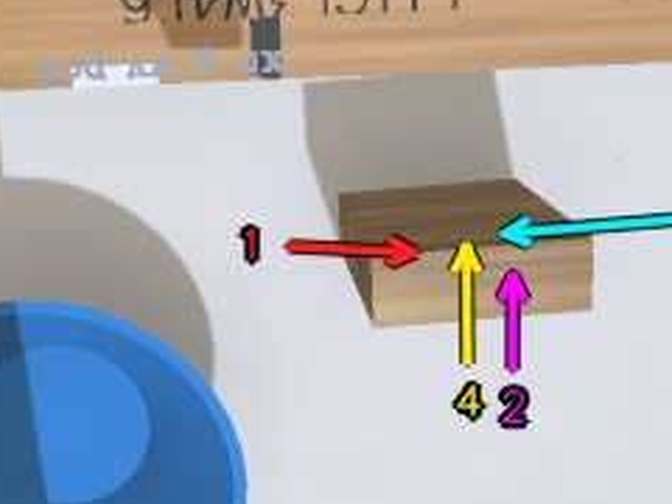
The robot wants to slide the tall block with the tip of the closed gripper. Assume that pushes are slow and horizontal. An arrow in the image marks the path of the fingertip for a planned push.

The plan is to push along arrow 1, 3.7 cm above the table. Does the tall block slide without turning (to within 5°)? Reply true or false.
true
